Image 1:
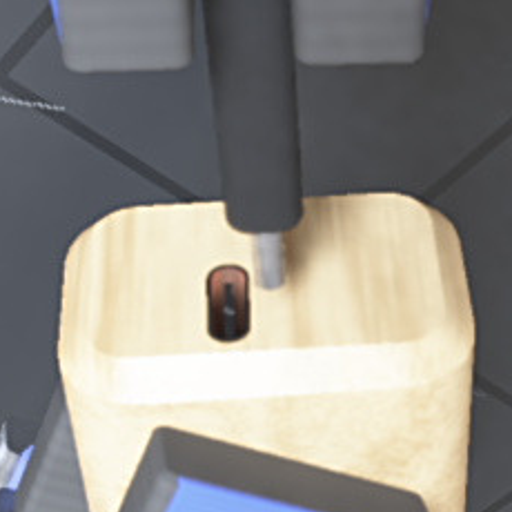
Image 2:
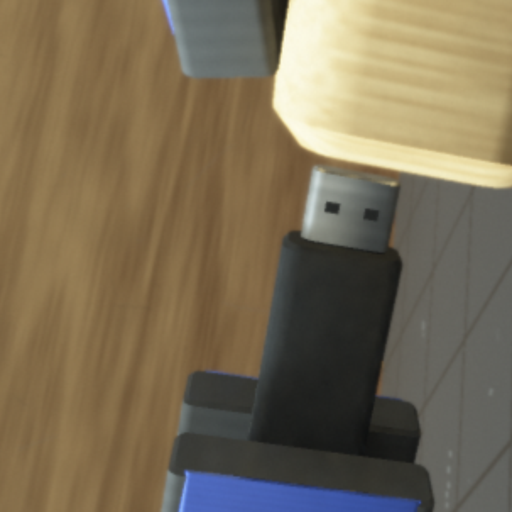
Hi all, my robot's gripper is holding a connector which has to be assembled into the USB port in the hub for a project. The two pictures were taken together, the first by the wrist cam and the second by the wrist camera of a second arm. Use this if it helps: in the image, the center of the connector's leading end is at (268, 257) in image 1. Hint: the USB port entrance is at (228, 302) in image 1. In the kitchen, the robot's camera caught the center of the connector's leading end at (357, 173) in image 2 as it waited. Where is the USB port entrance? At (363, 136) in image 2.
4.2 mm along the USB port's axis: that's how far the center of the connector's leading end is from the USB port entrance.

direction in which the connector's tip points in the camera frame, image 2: [0.22, -0.93, -0.29]
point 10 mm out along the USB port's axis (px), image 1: (219, 206)

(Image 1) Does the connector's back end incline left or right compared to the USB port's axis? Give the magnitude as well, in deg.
0 deg
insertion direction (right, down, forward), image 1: [0.02, 0.69, 0.72]
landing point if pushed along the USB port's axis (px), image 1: (271, 296)
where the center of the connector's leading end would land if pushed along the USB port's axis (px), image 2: (366, 129)
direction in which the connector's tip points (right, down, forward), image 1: [0.03, 0.69, 0.72]

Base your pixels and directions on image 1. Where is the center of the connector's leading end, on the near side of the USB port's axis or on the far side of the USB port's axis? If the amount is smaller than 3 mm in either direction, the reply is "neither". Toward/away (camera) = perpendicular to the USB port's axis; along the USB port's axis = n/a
neither

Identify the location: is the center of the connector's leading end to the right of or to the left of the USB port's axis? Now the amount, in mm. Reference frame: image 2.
right, 0.1 mm
